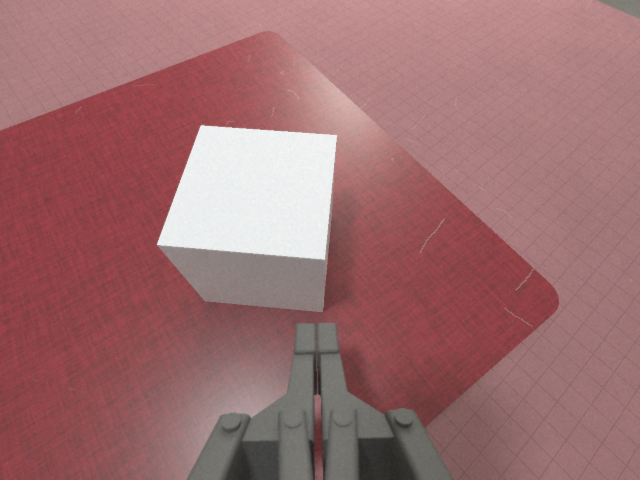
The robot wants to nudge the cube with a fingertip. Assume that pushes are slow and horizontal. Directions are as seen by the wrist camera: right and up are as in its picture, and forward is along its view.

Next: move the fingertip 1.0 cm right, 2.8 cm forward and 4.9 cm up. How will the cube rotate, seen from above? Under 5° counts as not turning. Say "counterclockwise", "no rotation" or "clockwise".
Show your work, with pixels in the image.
The push goes from (316, 344) to (339, 213).
In the image, it goes mostly up.
The center of mass is at (265, 224). Projected to the push's height, it's at (259, 201).
The push's line passes right of the center of mass.
Pushing up, right of the center of mass, turns it counterclockwise.
Answer: counterclockwise

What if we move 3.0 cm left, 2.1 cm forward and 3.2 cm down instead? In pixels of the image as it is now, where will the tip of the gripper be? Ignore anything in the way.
(245, 405)

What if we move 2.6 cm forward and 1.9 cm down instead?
(317, 369)

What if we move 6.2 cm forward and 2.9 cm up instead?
(317, 255)

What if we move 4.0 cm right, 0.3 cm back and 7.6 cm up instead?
(429, 132)
